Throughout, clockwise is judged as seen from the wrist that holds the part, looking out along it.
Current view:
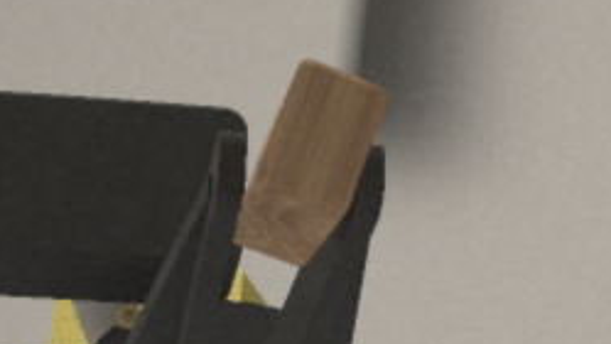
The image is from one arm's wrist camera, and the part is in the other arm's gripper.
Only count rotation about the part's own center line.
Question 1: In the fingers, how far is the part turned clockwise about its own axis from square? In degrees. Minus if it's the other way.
-17
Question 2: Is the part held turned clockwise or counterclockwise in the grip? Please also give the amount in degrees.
Counterclockwise, 17°
